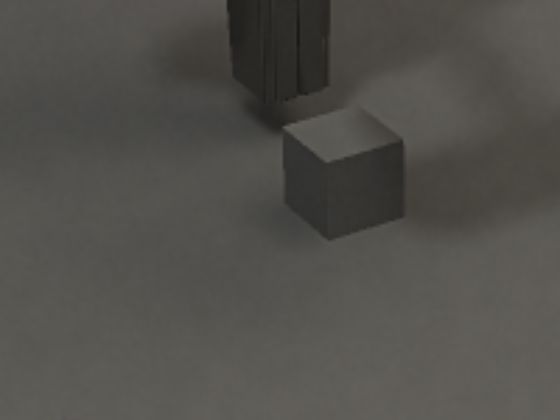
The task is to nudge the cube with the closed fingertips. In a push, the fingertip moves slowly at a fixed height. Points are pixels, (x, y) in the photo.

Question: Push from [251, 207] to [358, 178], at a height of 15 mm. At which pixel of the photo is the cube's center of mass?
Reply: [343, 172]

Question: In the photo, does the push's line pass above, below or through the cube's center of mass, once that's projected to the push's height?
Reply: Below it

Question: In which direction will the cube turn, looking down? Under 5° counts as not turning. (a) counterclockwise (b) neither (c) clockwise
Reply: a
